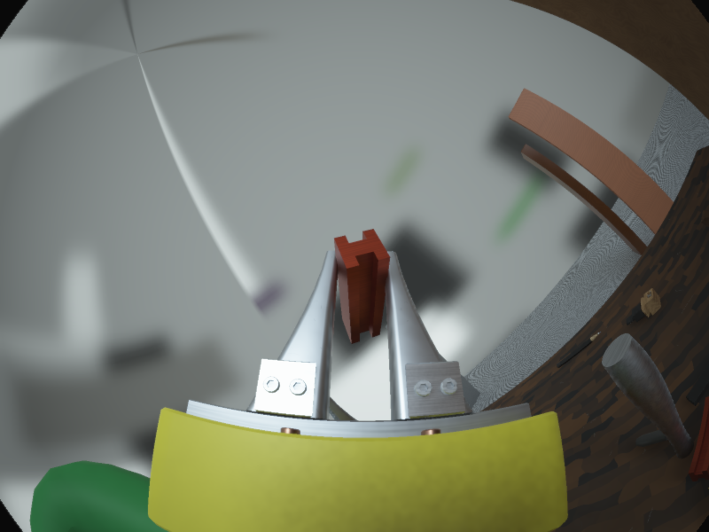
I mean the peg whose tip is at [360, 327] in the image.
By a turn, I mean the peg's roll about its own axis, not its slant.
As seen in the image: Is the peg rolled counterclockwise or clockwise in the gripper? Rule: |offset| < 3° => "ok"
counterclockwise
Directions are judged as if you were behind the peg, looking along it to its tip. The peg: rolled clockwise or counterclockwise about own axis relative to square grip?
counterclockwise
